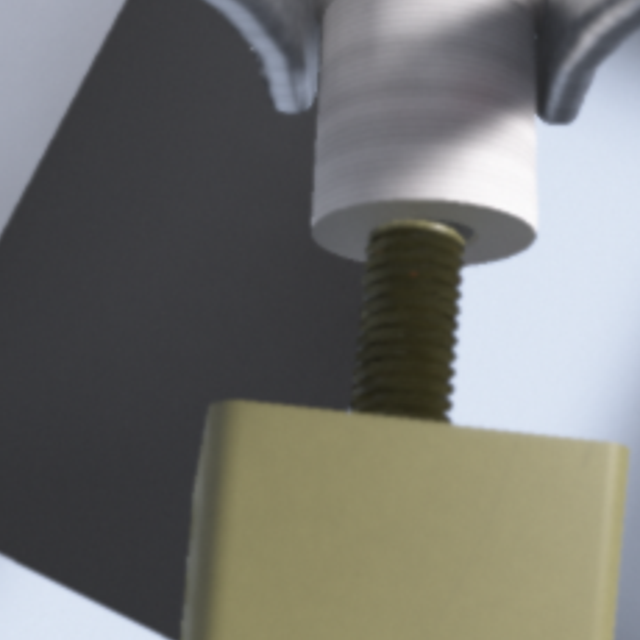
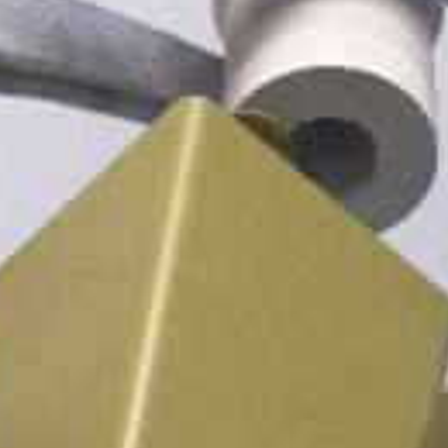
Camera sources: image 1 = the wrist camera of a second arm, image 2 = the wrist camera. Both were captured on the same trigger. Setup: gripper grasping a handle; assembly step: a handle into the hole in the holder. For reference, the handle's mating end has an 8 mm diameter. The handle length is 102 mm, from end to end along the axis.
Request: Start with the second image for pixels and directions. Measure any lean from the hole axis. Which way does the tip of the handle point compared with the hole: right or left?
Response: Right
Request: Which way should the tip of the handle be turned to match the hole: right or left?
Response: Left
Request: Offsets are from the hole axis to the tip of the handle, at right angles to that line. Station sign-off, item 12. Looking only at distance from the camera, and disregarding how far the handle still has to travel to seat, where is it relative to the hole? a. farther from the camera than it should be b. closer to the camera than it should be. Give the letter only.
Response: b
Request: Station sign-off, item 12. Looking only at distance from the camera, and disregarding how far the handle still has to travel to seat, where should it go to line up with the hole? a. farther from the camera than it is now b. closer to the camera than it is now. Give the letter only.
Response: a
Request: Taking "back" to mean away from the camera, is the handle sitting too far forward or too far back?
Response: too far forward
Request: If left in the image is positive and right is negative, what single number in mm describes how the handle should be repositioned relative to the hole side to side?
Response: -6.8 mm
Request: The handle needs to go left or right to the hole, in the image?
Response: Right
